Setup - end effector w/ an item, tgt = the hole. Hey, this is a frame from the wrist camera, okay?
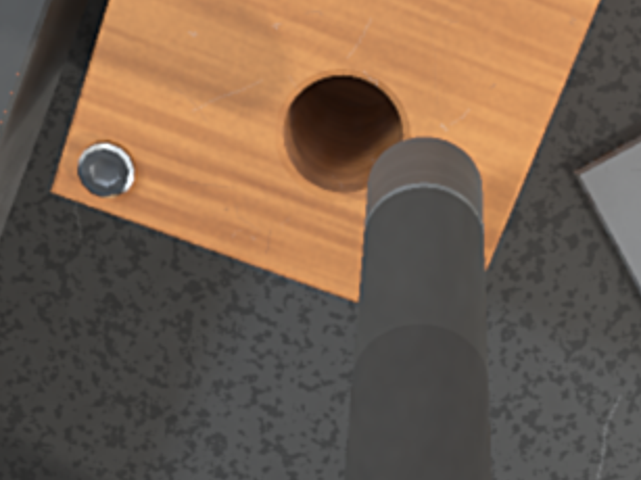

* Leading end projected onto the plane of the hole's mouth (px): (427, 143)
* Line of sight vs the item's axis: 25°
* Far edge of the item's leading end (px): (419, 229)
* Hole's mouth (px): (342, 136)

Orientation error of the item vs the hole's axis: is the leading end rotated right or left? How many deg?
Left, 1°

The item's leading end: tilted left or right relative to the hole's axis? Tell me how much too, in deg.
Left, 1°

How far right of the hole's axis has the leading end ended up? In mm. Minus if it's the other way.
10

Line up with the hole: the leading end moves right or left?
Left
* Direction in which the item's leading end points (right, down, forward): [0.02, -0.57, 0.82]
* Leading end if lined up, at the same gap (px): (334, 178)

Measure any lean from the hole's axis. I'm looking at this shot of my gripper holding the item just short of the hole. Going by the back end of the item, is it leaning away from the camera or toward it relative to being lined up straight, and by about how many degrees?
Away from the camera, 8°

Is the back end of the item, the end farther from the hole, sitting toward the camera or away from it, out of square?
Away from it

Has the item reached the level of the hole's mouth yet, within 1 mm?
No
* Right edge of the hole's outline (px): (402, 144)
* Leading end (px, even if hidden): (425, 186)
